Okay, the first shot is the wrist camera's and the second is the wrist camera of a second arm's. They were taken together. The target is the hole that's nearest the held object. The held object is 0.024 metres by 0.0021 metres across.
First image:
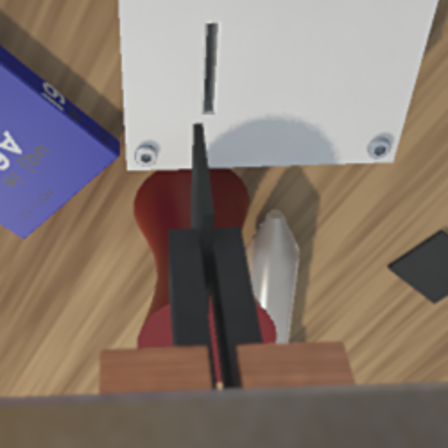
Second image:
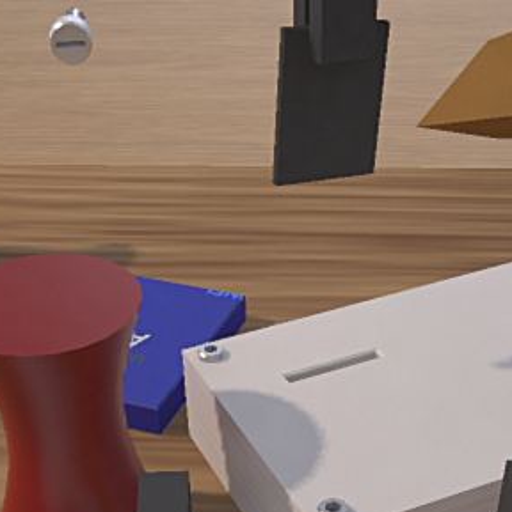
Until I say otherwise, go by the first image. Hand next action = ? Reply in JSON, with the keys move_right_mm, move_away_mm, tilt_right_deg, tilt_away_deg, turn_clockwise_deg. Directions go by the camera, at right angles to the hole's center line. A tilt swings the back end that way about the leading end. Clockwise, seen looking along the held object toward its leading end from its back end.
{"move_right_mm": 7.1, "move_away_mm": 1.5, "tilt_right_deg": 1, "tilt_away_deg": 5, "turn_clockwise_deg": 0}

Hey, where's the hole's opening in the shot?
(210,70)

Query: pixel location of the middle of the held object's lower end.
(196,174)

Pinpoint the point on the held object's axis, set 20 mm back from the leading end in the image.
(201,231)

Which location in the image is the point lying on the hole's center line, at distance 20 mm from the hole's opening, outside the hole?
(218,112)

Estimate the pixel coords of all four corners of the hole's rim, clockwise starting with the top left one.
(207,24), (218,23), (214,112), (203,112)

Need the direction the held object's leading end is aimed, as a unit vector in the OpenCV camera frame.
[0.00, -0.63, 0.78]

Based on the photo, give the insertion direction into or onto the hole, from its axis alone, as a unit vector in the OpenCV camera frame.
[-0.03, -0.70, 0.72]

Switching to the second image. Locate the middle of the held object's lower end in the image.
(323,178)

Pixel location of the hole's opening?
(333,365)

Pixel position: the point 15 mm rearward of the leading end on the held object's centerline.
(329,109)

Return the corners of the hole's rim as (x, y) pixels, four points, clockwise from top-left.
(285,375), (375,349), (381,355), (290,381)

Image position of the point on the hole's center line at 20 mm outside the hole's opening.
(335,292)

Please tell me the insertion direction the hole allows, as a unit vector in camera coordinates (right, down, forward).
[0.03, 0.74, 0.68]

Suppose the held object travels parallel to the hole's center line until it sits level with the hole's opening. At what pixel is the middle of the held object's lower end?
(321,350)

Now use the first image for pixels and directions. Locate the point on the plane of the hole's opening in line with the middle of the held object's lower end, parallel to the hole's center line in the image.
(182,70)
